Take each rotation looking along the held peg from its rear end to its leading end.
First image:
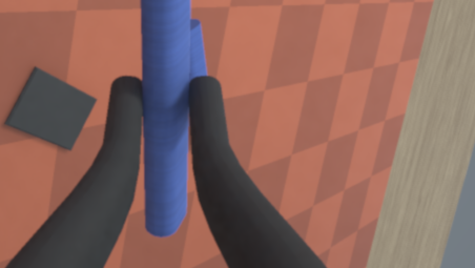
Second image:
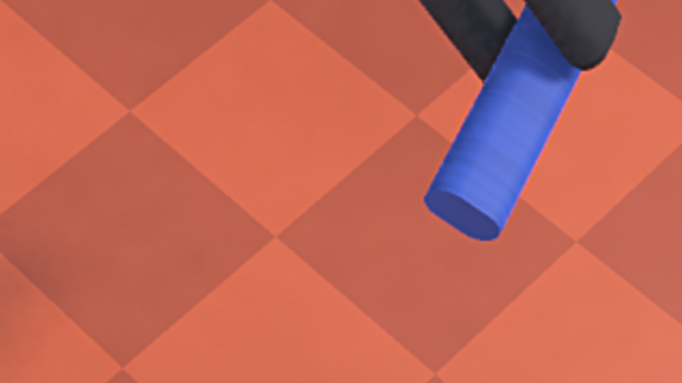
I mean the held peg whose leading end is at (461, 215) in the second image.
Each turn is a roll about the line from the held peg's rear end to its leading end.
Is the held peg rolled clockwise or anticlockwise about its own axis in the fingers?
clockwise
